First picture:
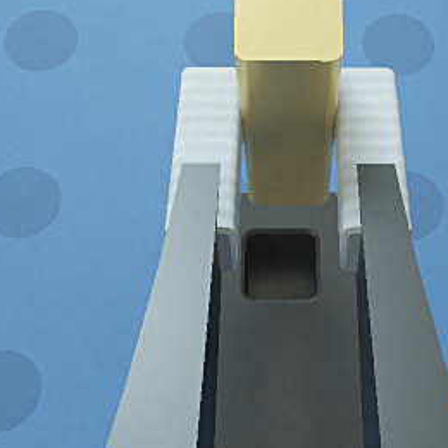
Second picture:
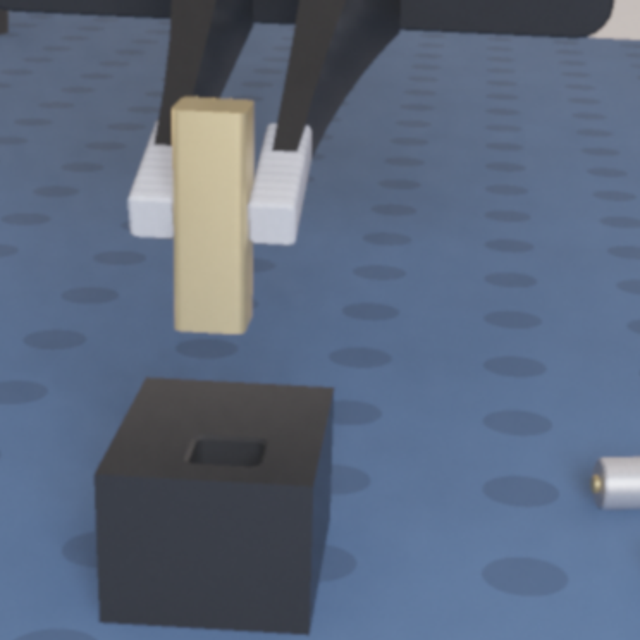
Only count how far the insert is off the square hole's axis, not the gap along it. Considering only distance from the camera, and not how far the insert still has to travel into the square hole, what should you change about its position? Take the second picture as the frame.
Move it farther from the camera

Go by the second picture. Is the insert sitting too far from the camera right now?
No

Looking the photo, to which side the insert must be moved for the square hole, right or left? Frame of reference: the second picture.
Right

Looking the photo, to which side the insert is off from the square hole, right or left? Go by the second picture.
Left
